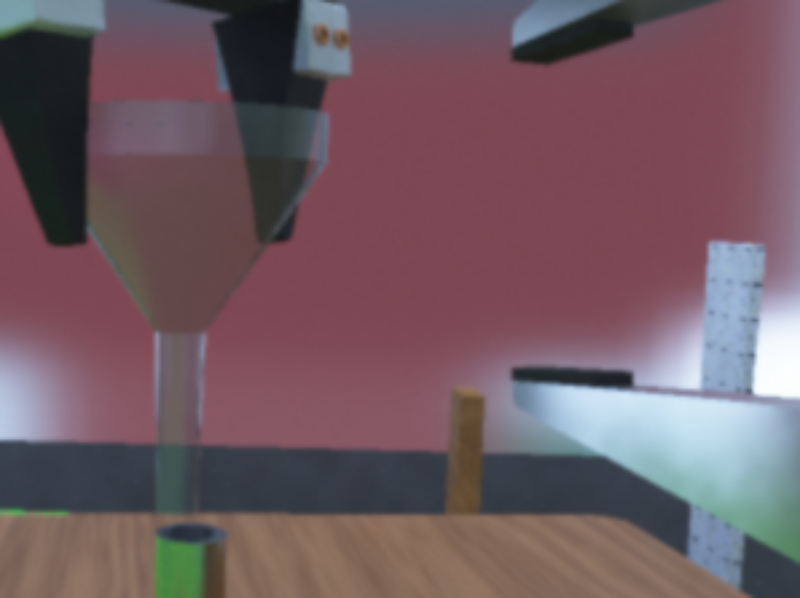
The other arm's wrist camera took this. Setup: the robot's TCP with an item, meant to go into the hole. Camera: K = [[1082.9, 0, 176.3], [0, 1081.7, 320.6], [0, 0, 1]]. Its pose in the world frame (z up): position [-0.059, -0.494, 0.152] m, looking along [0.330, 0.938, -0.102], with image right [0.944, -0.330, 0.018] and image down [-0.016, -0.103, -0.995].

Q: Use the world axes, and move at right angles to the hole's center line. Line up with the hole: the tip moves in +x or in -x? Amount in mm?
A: +x, 0.9 mm
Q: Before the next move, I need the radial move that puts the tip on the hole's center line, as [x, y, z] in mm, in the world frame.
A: [0.9, -7.1, 0.0]
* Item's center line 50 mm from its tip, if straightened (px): [181, 291]
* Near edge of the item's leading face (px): [176, 517]
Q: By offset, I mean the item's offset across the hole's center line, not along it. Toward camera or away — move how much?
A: 6.3 mm toward the camera.
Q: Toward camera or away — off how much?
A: 6.3 mm away from the camera.
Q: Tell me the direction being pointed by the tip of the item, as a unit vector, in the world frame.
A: [0.00, 0.00, -1.00]
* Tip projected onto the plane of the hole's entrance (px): [176, 524]
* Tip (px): [176, 511]
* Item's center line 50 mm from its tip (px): [181, 291]
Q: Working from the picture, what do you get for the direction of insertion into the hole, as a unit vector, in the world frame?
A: [0.00, 0.00, -1.00]
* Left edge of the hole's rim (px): [163, 532]
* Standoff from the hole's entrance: 3.0 mm
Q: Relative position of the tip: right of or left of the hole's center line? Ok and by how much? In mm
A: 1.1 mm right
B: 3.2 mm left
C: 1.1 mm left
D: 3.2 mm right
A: B
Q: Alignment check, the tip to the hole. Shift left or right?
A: Right
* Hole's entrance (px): [191, 532]
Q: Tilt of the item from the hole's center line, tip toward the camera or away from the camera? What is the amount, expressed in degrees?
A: 0°
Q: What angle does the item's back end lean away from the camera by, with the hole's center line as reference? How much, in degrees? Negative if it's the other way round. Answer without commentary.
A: 0
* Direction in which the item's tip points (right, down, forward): [-0.02, 0.99, 0.10]
